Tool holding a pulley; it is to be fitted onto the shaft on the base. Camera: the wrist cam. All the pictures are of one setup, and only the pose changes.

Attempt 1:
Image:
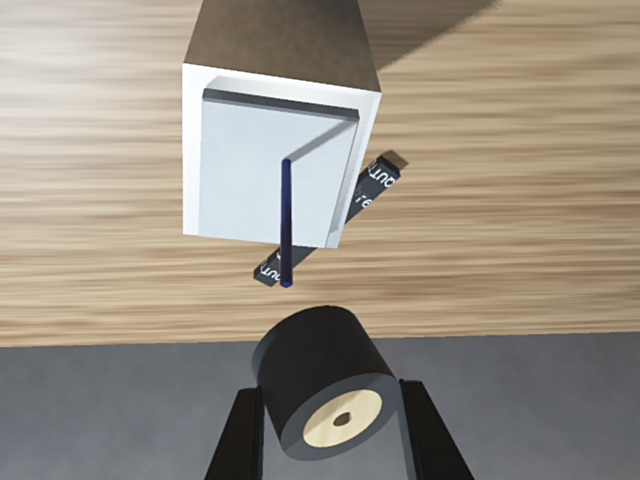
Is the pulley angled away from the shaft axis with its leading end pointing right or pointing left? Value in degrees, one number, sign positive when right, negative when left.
-20.2

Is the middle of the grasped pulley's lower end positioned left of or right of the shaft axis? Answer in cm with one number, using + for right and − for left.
0.50

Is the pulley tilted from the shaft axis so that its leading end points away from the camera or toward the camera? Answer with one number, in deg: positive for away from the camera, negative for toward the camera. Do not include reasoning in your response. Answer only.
6.0

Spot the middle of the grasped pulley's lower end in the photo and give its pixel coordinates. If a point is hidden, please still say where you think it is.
[306, 346]

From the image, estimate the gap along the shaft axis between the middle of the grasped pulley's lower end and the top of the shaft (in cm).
1.66 cm

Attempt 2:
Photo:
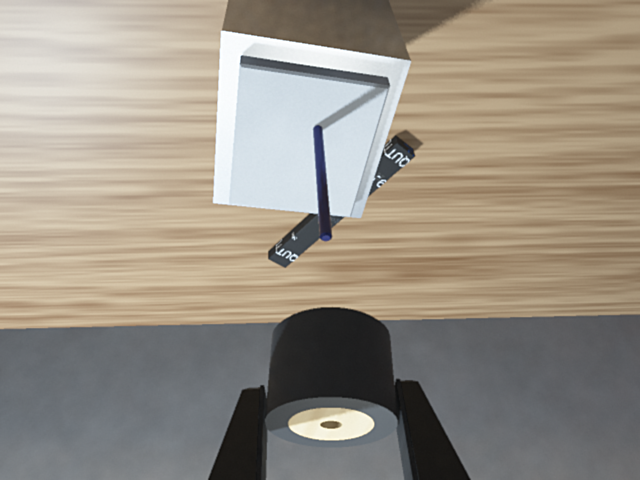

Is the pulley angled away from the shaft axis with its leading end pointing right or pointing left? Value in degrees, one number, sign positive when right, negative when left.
3.6

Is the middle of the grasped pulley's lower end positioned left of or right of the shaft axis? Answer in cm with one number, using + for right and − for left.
-0.07

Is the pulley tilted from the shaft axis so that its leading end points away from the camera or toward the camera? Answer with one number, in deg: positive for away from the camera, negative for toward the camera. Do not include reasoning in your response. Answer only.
-4.3

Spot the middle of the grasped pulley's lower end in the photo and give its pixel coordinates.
[330, 337]

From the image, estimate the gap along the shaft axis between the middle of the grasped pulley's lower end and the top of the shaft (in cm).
2.90 cm
